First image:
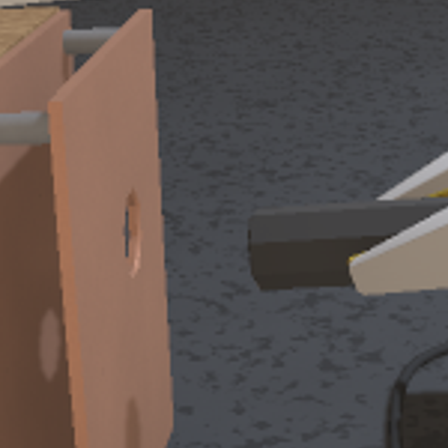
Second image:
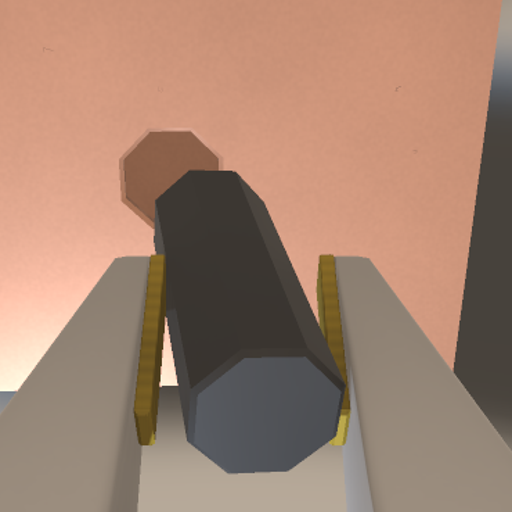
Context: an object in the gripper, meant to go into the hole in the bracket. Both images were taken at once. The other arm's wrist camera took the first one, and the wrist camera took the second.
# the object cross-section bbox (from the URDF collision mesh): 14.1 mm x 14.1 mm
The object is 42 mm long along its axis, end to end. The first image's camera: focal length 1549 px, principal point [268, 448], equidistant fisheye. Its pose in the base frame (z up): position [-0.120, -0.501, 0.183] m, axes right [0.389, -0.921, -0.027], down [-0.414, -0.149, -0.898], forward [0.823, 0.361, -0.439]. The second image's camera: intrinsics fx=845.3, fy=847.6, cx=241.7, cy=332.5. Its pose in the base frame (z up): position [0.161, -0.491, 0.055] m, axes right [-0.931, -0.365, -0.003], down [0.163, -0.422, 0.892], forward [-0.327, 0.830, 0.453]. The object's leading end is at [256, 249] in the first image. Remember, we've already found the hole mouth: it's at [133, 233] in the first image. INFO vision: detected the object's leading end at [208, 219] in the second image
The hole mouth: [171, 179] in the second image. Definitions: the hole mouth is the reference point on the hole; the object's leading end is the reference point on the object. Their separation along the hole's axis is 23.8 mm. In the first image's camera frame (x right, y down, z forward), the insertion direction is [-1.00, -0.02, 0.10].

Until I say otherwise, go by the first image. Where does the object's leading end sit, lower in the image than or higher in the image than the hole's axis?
Lower

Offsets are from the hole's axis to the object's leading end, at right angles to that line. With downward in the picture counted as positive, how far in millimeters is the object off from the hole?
+3.1 mm

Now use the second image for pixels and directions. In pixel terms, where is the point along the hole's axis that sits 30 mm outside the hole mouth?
[170, 249]

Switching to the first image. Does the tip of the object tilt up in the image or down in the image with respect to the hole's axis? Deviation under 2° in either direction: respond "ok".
Down

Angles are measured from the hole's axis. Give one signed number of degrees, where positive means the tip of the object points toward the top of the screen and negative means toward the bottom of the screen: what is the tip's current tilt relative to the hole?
-4

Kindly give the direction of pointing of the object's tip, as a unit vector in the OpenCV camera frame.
[-0.97, 0.03, 0.23]

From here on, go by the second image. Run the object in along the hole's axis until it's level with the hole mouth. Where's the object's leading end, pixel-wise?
[203, 169]

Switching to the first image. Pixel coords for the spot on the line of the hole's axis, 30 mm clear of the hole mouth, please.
[292, 233]

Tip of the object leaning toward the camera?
No

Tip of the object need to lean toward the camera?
Yes

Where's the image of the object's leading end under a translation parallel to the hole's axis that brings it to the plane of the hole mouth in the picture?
[129, 249]

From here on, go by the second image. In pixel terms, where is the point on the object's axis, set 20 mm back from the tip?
[231, 296]

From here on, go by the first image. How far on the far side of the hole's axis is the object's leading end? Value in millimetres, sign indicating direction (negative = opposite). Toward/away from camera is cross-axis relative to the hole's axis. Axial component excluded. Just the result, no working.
-4.1

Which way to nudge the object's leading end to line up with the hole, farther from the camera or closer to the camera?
Farther
